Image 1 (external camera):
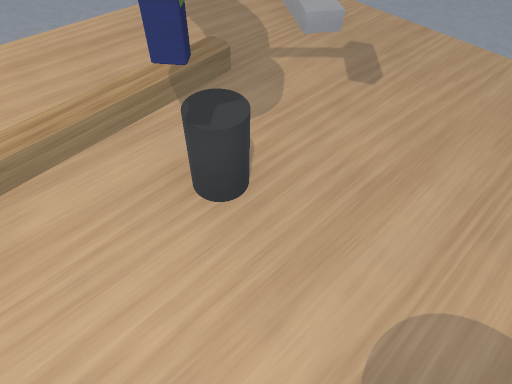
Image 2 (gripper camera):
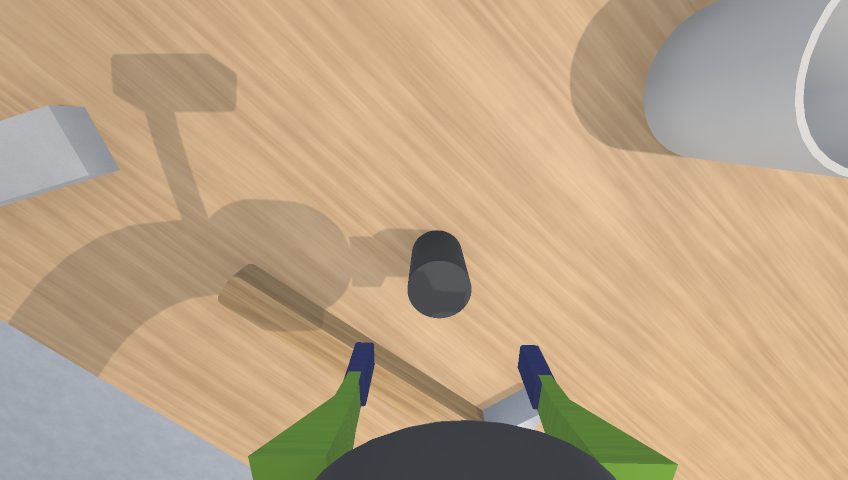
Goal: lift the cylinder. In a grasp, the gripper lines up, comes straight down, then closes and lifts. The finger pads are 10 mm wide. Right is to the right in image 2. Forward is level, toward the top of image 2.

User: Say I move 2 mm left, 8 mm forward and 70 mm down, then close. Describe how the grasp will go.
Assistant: It's held firmly, and lifts cleanly.
